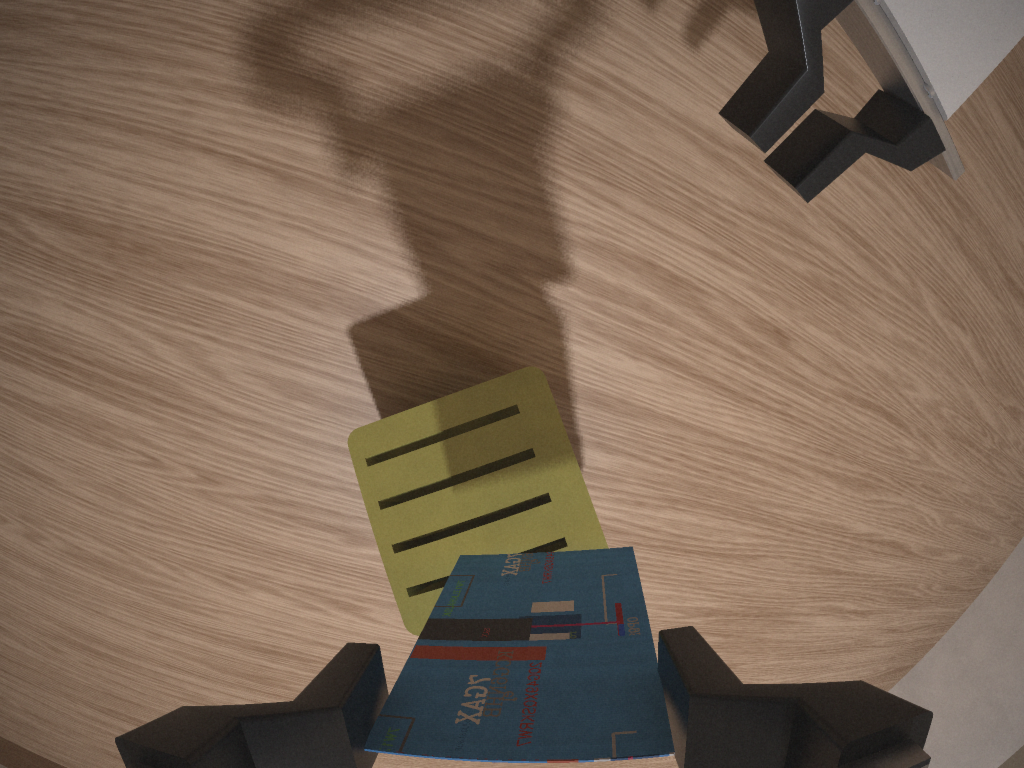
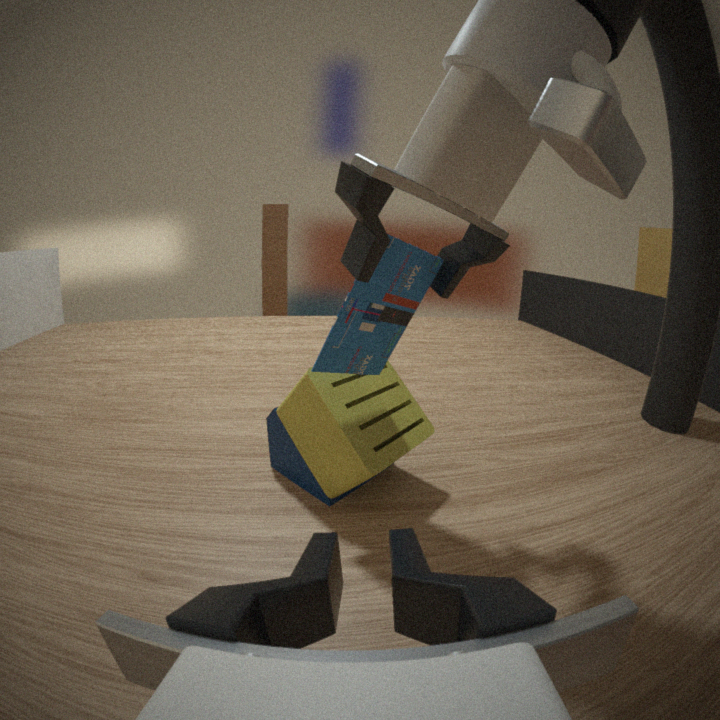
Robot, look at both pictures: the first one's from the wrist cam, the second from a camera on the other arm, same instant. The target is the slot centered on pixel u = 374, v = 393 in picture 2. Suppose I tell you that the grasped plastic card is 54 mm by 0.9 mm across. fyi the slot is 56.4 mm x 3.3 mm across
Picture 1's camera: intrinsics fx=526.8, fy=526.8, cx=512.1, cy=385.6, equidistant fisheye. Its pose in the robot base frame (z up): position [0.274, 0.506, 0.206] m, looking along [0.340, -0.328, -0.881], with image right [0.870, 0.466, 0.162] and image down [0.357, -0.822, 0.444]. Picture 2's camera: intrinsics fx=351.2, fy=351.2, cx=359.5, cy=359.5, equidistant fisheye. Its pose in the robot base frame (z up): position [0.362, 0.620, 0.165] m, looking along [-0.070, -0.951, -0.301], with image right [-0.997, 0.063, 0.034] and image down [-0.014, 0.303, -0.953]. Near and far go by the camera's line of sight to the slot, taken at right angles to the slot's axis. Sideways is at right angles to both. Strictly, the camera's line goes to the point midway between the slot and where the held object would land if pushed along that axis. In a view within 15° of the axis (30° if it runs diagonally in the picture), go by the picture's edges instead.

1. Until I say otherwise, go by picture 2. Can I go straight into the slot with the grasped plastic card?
Not yet. Swing the grasped plastic card's tail end 15 deg down in the image and 14 deg toward the camera, pivoting on its tip. Roll it 16 deg counterclockwise, as seen from its tail end. Move the grasped plastic card 21.3 mm down in the image and 15.8 mm away from the camera. Then push it straight in.
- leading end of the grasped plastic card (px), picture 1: [545, 553]
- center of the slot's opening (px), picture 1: [469, 524]
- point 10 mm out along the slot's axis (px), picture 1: [464, 525]
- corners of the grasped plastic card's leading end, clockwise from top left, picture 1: [464, 554], [628, 546], [628, 549], [464, 557]
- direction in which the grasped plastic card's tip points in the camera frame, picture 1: [0.12, -0.13, 0.98]
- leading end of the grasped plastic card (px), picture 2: [347, 373]
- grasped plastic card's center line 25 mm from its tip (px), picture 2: [365, 339]
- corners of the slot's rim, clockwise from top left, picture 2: [344, 404], [397, 381], [400, 384], [347, 408]
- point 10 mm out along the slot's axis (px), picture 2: [383, 386]
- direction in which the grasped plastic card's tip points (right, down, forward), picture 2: [-0.43, 0.81, 0.40]
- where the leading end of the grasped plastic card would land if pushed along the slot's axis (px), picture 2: [339, 381]
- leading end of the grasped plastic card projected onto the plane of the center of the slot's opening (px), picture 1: [545, 550]
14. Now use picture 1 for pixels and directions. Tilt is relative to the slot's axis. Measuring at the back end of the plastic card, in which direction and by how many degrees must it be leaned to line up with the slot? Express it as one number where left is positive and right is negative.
-3°
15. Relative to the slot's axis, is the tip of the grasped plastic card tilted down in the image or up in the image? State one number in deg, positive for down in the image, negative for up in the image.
-20
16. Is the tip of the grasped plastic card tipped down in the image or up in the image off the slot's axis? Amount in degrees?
20 deg up
